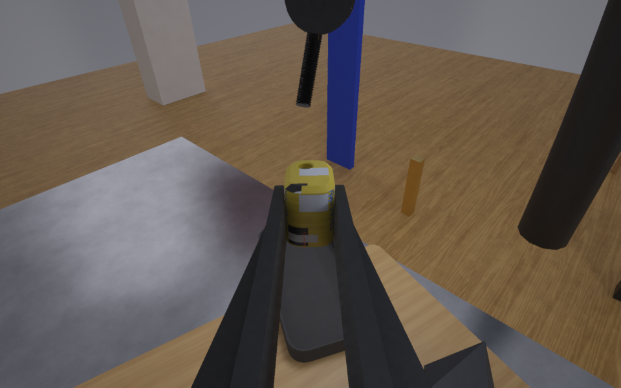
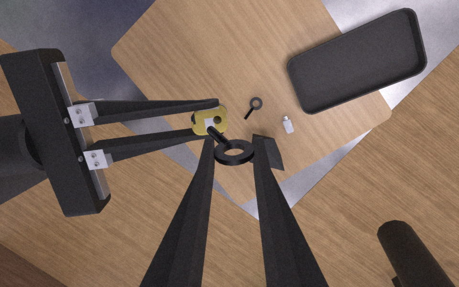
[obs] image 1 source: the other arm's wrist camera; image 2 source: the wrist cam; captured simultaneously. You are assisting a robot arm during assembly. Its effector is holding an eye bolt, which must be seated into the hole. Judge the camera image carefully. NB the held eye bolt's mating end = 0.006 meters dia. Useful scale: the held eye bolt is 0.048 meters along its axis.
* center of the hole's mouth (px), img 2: (217, 120)
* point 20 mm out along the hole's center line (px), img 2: (215, 127)
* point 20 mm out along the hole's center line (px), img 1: (304, 118)
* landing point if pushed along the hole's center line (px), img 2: (212, 120)
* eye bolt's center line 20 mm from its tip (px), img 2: (222, 141)
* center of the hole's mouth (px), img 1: (305, 165)
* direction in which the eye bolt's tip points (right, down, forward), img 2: [-0.45, -0.40, 0.80]
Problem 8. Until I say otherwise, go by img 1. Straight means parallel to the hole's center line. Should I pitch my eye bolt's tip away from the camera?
Yes.
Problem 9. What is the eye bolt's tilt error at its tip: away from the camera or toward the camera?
The tip is off by 25.8° toward the camera.
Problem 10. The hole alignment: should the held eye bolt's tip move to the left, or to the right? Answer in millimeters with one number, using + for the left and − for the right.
-0.5
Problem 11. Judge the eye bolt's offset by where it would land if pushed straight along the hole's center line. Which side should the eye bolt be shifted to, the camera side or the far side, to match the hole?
The far side, 3.5 mm.
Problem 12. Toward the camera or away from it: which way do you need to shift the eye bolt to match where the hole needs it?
Away
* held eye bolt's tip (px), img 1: (303, 105)
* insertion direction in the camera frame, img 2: [0.01, -0.34, 0.94]
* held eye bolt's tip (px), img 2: (210, 129)
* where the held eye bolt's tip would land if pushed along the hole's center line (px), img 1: (304, 168)
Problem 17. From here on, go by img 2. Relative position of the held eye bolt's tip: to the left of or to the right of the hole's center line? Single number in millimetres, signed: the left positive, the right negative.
3.4
